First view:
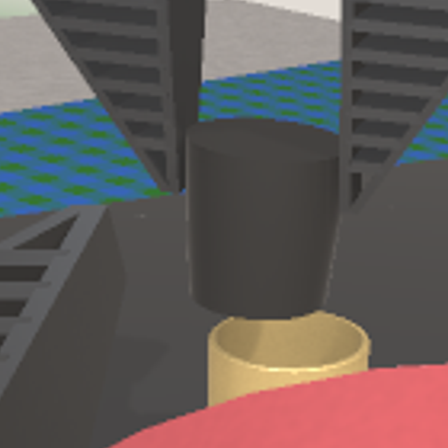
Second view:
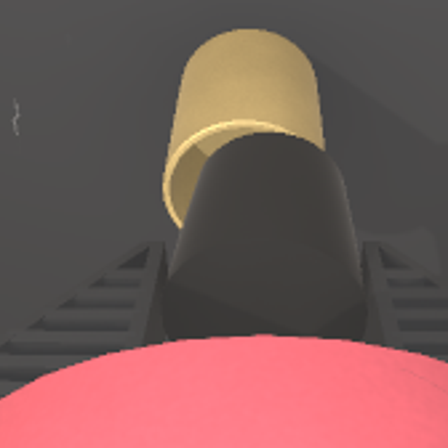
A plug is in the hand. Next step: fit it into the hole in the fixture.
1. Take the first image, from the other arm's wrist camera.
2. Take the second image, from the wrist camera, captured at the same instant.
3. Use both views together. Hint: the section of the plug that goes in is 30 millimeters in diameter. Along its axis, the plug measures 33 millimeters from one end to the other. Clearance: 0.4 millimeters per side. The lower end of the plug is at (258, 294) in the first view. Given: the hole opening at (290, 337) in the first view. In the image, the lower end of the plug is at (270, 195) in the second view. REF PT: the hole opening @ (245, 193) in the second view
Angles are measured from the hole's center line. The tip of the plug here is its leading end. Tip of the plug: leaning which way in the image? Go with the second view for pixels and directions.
Right

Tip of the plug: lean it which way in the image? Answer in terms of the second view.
Left

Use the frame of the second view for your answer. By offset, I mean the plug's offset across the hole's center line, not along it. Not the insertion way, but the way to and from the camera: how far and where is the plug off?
8.0 mm too close to the camera

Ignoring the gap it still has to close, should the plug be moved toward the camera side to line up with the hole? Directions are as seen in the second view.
No

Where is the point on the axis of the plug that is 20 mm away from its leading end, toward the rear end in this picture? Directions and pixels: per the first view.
(265, 200)

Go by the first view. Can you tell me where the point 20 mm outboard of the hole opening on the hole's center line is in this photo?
(293, 248)

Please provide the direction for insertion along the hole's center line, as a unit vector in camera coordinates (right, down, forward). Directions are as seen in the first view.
[-0.09, 0.93, 0.35]

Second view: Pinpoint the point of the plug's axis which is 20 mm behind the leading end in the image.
(266, 265)

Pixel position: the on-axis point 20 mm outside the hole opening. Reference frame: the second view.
(243, 255)

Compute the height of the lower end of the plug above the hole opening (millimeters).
12.1 mm

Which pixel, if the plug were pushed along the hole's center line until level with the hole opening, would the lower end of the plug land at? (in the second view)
(270, 160)

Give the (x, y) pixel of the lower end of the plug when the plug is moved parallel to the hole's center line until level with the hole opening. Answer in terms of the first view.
(257, 349)
